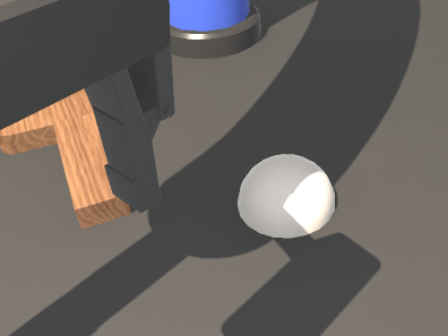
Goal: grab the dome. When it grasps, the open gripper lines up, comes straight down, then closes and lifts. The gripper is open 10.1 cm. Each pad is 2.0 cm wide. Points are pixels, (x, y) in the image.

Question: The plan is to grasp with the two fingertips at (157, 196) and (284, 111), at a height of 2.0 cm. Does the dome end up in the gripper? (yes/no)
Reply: no
